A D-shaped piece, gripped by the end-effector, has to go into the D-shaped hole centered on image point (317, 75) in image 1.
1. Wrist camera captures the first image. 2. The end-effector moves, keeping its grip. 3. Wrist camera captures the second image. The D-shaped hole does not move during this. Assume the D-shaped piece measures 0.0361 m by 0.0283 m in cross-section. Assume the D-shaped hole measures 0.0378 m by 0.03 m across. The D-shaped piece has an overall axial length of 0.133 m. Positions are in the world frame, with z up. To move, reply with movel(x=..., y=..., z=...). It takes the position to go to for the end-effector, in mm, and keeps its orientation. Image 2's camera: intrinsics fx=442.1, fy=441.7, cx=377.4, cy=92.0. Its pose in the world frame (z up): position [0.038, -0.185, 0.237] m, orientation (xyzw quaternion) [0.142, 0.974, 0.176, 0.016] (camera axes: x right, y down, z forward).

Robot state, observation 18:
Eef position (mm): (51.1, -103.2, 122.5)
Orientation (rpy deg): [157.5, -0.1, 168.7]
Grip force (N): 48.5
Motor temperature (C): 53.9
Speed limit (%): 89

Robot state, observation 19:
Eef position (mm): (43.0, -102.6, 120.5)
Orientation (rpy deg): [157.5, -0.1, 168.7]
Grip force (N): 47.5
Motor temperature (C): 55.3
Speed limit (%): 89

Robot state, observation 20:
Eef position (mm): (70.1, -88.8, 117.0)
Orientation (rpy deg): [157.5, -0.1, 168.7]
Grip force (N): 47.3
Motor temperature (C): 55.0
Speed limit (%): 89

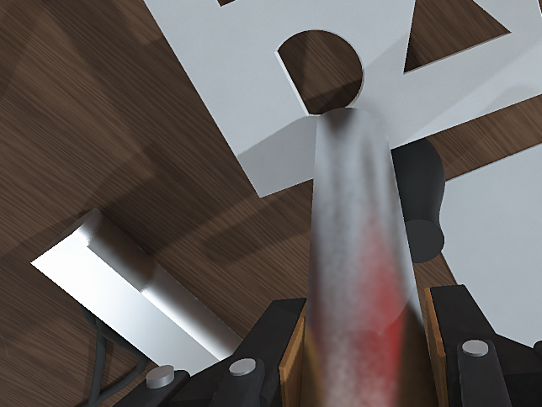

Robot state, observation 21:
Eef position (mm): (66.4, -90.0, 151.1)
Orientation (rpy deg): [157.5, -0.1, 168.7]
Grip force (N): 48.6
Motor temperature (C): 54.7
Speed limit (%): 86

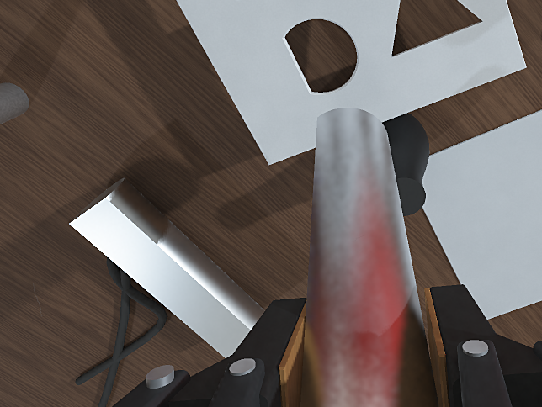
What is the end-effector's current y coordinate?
-90.0
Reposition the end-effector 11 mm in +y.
movel(x=66.4, y=-79.0, z=151.1)
